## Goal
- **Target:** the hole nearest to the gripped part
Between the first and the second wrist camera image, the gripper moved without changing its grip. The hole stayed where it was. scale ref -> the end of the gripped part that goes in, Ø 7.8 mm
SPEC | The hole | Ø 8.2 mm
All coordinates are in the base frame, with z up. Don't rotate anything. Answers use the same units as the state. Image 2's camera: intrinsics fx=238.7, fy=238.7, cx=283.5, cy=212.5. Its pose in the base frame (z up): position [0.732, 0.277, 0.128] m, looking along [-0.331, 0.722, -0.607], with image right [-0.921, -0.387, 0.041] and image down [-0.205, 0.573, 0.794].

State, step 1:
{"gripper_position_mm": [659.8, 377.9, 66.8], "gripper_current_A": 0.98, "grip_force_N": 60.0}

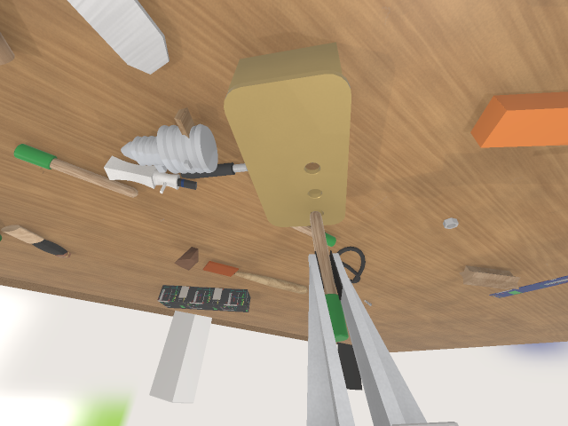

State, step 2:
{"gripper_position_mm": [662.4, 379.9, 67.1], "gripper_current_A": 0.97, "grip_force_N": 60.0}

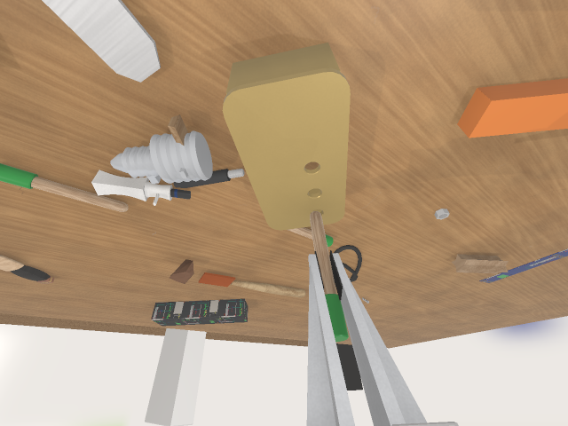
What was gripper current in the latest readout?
0.97 A
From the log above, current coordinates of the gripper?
[662.4, 379.9, 67.1]
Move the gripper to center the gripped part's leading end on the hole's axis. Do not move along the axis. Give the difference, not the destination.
[-2.4, 1.2, 0.0]
